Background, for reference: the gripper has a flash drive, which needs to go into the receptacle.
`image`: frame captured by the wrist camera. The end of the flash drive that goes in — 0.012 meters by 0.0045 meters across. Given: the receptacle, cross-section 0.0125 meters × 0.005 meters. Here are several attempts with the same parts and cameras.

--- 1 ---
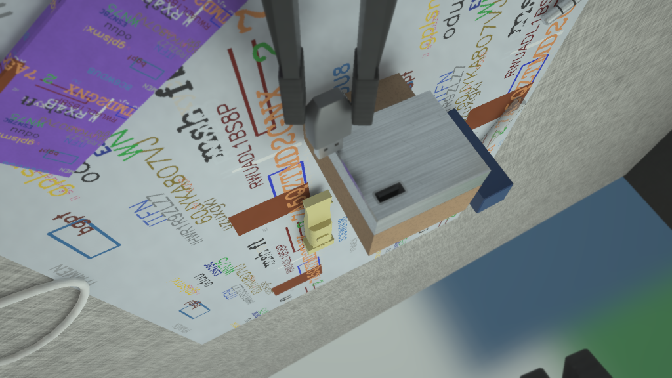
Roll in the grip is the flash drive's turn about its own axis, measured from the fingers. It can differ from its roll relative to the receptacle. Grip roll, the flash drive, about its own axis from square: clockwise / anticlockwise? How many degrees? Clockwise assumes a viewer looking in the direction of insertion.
Anticlockwise, 30°

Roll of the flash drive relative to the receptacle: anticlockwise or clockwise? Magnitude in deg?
Anticlockwise, 4°

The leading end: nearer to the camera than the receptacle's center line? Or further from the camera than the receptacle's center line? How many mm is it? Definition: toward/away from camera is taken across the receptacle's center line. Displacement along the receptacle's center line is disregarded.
Further, 16 mm

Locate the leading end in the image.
[328, 150]

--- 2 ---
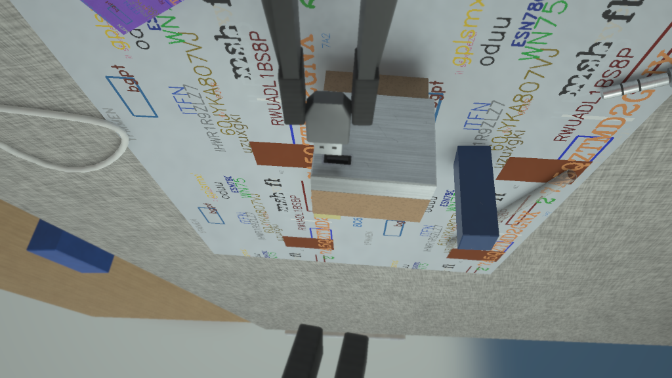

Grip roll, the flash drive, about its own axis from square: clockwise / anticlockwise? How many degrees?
Clockwise, 3°

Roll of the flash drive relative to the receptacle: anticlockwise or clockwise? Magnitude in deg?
Anticlockwise, 2°

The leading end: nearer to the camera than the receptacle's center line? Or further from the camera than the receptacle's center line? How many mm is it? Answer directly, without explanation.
Nearer, 1 mm

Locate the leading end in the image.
[328, 150]

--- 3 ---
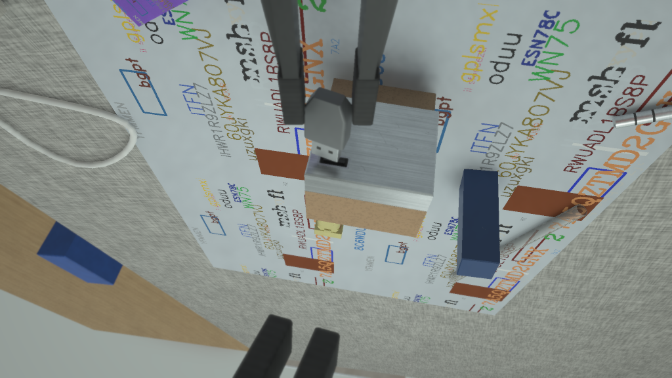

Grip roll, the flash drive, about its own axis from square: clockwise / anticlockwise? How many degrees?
Clockwise, 22°

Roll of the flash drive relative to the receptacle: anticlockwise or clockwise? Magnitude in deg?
Clockwise, 12°

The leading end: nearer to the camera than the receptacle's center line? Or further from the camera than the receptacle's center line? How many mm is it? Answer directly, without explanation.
Nearer, 1 mm

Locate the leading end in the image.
[326, 154]
